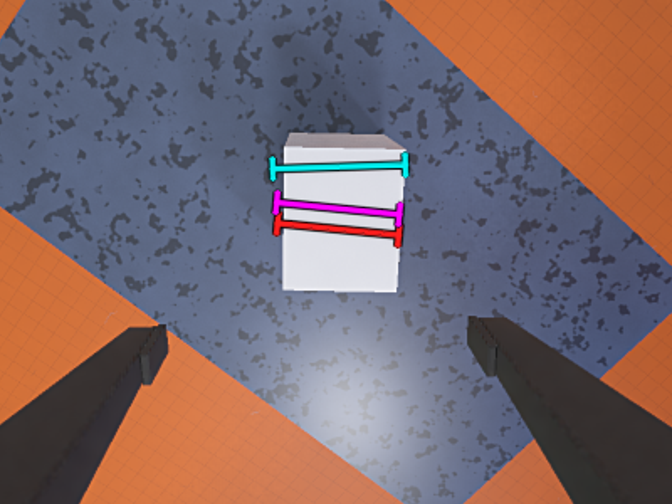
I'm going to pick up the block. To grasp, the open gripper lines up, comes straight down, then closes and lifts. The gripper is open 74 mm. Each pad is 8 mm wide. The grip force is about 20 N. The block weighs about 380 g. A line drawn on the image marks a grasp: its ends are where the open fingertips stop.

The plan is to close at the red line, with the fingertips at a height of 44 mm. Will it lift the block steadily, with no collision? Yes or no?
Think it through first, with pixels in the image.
Open fingertips: (277, 223) and (398, 235)
Way in: clear.
The fingers overlap it by 46 mm from their tips.
Width at the pads: 61 mm
Once gripped, the pads press on it about 5° from head-on.
Weight: about 380 g
Center of mass: (338, 205), 15 mm horizontally from the middle of where it's gripped
The pads can hold that.
Answer: Yes
